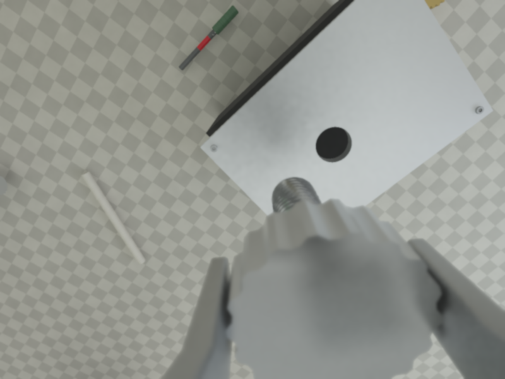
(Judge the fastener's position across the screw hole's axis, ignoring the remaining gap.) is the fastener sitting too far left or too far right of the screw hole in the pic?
too far left
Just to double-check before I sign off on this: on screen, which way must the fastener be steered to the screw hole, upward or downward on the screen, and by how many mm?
Upward, 13 mm
